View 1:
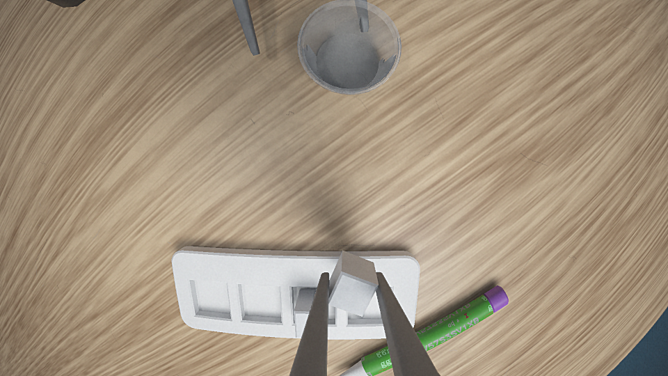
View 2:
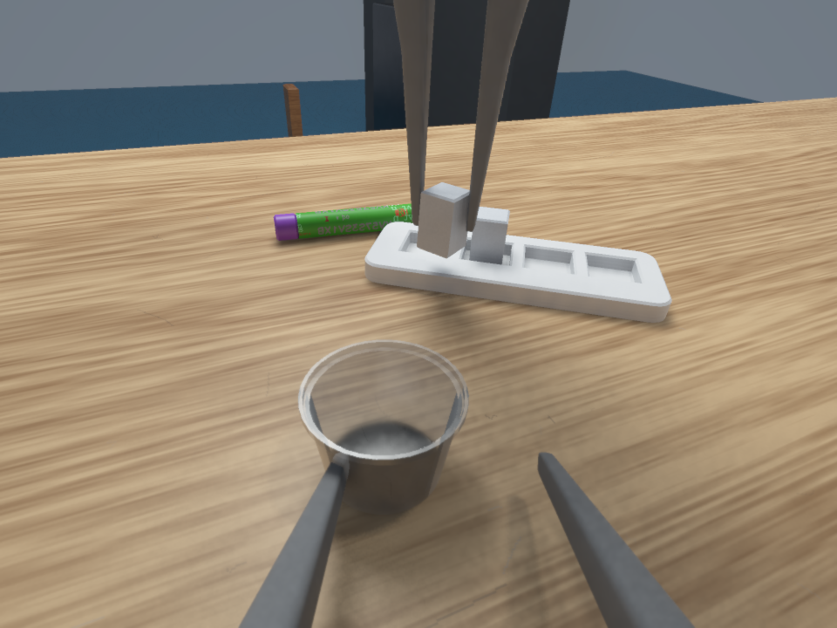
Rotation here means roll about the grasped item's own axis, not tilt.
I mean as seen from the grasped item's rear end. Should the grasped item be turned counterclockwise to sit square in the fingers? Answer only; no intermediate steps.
Yes
